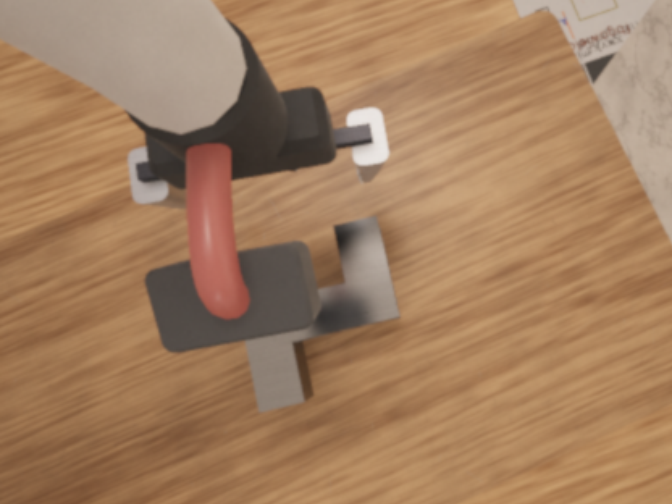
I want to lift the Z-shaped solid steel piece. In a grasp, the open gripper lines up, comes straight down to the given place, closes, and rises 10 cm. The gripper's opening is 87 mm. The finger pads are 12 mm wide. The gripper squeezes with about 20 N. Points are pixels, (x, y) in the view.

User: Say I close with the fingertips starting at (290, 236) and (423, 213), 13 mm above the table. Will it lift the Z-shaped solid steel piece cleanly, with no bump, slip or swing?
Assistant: No.
